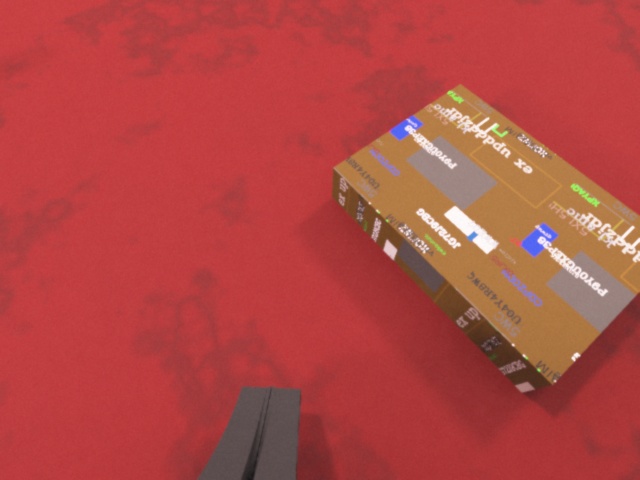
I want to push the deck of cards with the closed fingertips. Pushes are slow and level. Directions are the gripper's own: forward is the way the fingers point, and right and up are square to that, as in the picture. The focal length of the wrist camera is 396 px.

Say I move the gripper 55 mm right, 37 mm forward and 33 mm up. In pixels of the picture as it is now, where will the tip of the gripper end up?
[448, 247]

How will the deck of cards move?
It slides along with almost no turn.
